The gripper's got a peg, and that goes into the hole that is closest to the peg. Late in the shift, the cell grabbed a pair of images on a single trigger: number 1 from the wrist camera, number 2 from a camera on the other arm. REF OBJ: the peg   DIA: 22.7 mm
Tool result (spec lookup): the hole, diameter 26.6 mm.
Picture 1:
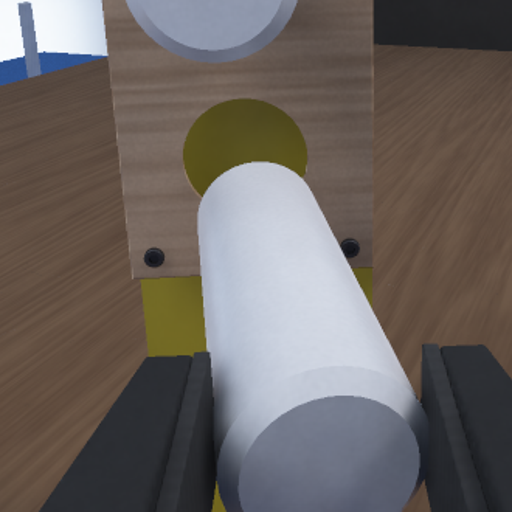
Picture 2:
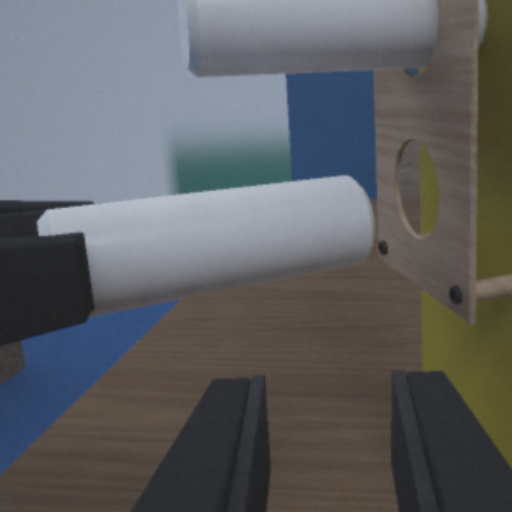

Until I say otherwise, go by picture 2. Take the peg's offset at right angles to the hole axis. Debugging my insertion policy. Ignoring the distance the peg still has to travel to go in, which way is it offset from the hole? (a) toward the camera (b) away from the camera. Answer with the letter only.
a
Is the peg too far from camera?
No
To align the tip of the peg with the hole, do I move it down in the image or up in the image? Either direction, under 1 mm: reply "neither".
Up
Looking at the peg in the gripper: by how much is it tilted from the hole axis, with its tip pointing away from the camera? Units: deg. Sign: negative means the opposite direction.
7
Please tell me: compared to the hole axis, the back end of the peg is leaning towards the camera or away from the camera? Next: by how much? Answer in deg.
7 deg towards
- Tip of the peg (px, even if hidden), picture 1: [256, 214]
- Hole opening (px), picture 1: [245, 159]
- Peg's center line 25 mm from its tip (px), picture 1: [273, 272]
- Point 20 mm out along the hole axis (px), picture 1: [241, 192]
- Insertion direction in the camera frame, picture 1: [-0.07, -0.29, 0.95]
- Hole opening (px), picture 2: [415, 189]
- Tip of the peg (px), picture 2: [356, 219]
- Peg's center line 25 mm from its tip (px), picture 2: [262, 233]
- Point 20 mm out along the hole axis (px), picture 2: [343, 197]
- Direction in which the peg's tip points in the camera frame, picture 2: [0.89, -0.12, 0.44]
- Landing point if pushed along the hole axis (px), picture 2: [419, 211]
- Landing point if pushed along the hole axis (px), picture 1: [258, 182]
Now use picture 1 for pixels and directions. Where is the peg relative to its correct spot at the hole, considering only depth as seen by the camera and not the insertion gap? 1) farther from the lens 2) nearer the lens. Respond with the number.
1
